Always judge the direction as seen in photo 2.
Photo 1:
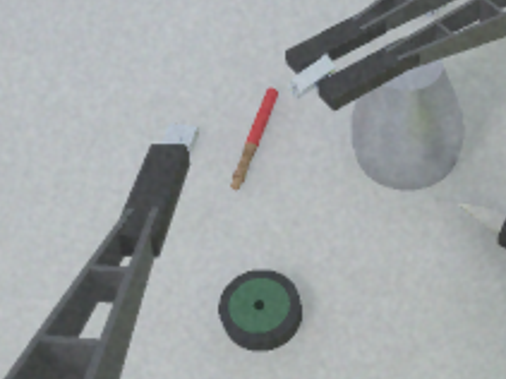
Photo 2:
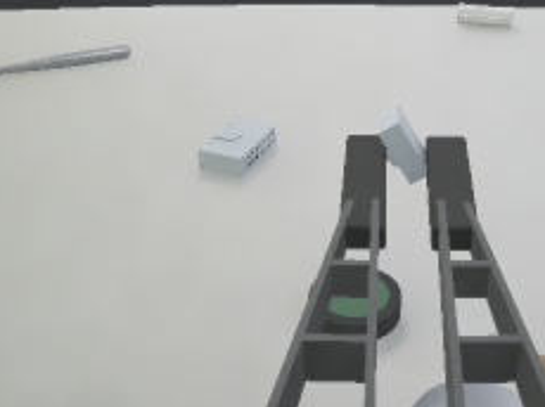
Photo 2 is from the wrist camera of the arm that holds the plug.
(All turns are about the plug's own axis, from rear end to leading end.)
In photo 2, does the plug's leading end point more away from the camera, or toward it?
away
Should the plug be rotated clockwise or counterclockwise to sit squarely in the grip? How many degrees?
clockwise, 31°
